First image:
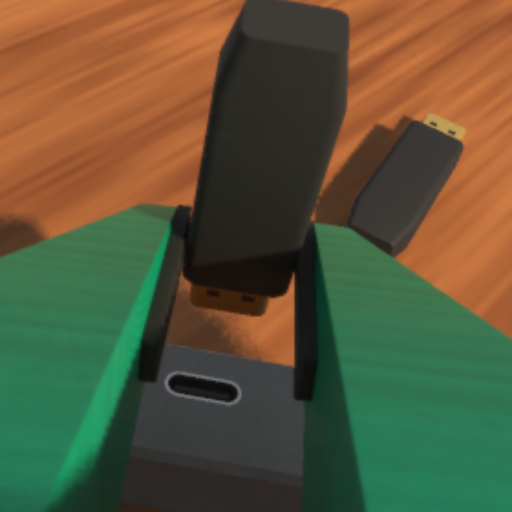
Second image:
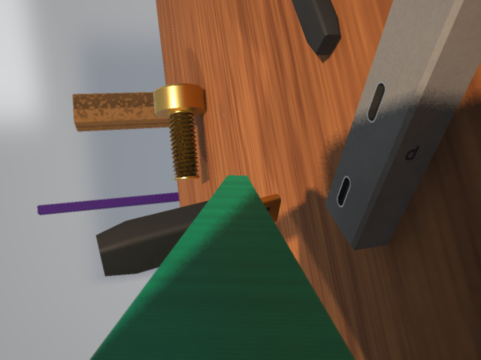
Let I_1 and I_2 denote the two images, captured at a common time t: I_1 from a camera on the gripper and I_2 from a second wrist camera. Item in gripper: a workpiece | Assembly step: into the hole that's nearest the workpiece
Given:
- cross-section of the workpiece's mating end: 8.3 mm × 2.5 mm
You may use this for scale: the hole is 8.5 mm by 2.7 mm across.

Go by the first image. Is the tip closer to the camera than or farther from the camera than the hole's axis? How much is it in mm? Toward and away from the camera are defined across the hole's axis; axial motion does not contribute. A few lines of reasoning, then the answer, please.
The first image: tip at (227, 303), hole at (203, 388)
The second image: tip at (277, 208), hole at (343, 191)
Let g be the gap along the axis, d the offset away from the first image's camera, and s the offset to the right in the first image
s ≈ 0.2 mm
In the first image it looks 9.0 mm out along the axis: 0.6 g + 0.8 d = 9.0
In the second image it looks 15.3 mm out along the axis: 0.86 g + 0.32 d - 0.39 s = 15.3
Solving: g = 19.0 mm, d = -3.0 mm
Final answer: closer, 3.0 mm
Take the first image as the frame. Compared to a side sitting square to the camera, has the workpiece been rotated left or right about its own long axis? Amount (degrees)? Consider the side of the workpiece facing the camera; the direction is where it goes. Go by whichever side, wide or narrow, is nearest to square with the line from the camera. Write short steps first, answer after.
Across its tip, its midline runs from (189, 296) to (266, 309)
Square to the camera, that would run from (190, 293) to (265, 312)
So it's rolled about 5° right
Final answer: right, 5°
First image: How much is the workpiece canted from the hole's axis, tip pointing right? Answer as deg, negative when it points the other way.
1
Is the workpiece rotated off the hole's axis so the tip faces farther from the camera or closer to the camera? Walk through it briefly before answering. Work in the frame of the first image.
If it were straight, the workpiece would be seen about 42° from end-on
It's seen about 32° from end-on
Its tail end leans 42 - 32 = 10° closer to the camera, so its tip points farther from the camera
Final answer: farther
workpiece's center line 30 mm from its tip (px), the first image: (275, 109)
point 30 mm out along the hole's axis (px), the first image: (251, 209)
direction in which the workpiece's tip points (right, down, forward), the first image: [-0.14, 0.66, 0.74]
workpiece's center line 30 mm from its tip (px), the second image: (148, 242)
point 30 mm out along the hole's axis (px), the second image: (227, 204)
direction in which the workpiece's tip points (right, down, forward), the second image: [0.91, -0.21, 0.37]
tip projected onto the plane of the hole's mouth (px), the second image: (349, 199)
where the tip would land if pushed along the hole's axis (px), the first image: (199, 408)
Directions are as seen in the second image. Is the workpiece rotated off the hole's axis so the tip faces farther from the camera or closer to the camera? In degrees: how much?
farther, 5°
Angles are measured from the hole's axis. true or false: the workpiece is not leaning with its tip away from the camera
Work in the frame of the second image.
false
